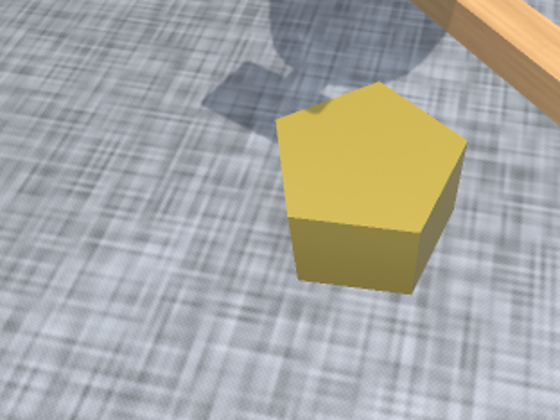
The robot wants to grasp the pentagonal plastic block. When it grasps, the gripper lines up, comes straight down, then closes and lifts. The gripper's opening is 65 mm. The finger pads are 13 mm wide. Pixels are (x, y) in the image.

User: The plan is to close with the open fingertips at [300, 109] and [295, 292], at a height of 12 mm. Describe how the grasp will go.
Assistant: It's held firmly, and lifts cleanly.
